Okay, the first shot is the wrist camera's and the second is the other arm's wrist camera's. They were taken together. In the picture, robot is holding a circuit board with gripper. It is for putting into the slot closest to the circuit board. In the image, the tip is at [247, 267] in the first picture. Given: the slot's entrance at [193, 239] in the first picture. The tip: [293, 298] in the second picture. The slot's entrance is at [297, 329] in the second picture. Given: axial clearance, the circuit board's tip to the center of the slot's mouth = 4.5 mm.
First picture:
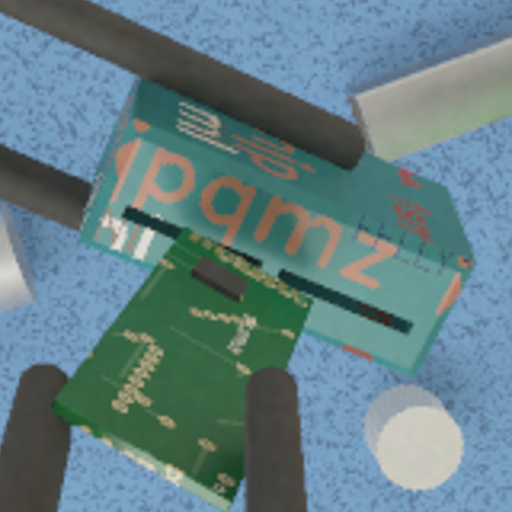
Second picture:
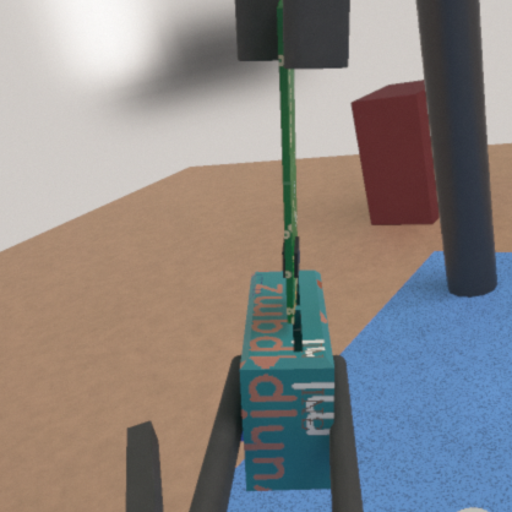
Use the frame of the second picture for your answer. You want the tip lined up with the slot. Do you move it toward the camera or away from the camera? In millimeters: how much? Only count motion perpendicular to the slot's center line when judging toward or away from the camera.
8.1 mm toward
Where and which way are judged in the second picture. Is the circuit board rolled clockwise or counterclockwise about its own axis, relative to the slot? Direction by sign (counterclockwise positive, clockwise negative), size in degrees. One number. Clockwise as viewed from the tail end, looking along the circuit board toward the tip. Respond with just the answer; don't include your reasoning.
-4.0
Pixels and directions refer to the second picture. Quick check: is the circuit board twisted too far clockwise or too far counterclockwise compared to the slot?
clockwise
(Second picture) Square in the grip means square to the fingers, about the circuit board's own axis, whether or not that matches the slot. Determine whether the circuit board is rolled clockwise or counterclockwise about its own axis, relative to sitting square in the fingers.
Clockwise
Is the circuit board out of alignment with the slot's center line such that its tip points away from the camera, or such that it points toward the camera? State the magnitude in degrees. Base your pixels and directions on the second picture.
11.0° away
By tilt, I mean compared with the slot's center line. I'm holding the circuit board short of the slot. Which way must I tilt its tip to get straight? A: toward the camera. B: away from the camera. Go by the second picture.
A
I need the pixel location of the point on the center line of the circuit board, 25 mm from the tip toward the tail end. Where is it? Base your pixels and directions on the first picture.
[215, 323]
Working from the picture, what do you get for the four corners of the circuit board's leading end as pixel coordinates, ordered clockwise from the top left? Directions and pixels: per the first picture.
[186, 226], [314, 299], [308, 308], [180, 235]
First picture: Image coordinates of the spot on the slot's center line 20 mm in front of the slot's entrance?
[189, 293]
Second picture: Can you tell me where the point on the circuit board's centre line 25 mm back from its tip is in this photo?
[290, 206]
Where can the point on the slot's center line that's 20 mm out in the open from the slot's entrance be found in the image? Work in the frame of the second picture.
[296, 250]
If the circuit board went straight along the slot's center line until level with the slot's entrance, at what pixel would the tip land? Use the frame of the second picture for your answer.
[293, 314]
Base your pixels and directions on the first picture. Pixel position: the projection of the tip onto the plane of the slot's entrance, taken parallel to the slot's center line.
[247, 255]
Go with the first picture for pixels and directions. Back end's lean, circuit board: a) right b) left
b
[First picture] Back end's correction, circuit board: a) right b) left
a
